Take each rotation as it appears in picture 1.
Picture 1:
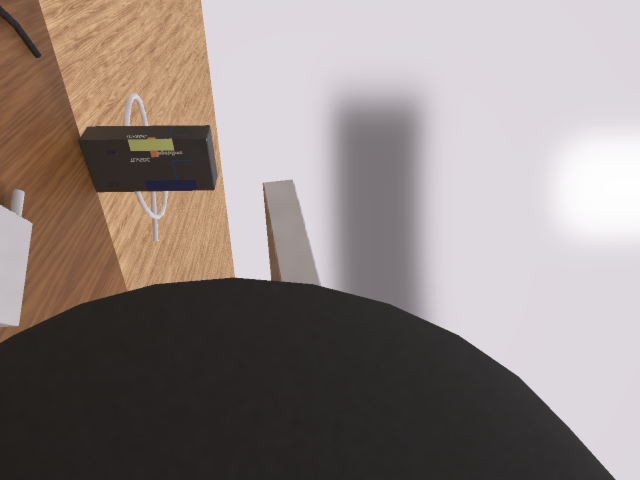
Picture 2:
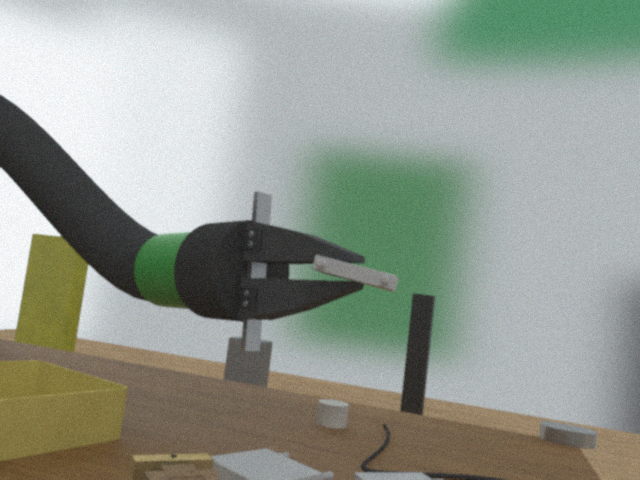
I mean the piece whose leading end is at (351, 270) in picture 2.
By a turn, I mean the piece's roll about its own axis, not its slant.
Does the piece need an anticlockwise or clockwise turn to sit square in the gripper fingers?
clockwise
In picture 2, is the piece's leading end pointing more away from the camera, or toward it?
toward
